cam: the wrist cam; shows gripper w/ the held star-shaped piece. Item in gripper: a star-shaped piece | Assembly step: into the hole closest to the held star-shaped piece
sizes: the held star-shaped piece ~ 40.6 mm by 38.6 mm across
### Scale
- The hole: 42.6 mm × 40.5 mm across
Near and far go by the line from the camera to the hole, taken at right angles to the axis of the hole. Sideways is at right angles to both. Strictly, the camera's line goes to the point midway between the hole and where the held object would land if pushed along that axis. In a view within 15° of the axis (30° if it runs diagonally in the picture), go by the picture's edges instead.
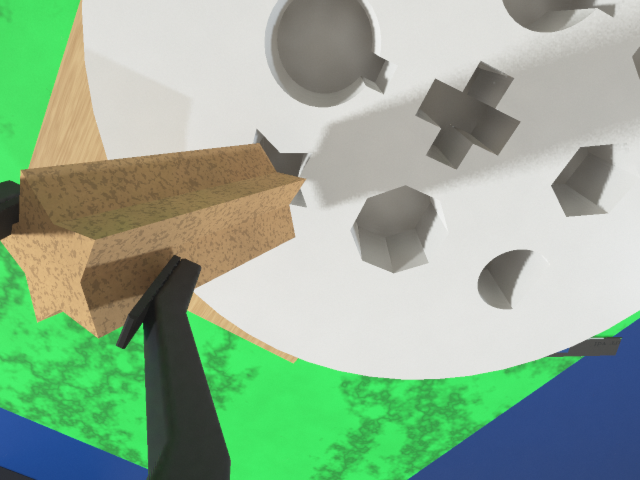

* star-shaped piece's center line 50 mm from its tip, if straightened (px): [241, 255]
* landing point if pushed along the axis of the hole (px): [271, 180]

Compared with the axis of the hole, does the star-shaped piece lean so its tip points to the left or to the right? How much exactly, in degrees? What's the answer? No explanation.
right, 27.2°

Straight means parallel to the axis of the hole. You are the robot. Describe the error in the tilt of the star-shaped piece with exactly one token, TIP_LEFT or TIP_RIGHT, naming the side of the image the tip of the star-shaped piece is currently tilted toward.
TIP_RIGHT
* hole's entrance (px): [270, 177]
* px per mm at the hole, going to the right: 2.2

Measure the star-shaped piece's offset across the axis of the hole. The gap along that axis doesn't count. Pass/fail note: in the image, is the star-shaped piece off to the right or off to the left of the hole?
Off to the right
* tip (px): [265, 195]
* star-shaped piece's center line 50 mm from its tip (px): [173, 223]
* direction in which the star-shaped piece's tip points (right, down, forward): [0.46, -0.28, 0.84]

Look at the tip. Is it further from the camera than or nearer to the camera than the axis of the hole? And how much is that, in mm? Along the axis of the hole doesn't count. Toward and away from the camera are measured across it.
further, 1.2 mm

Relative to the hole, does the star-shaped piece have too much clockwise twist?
Yes.

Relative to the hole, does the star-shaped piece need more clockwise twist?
No.
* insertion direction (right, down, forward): [0.03, -0.48, 0.88]
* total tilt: 27.3°
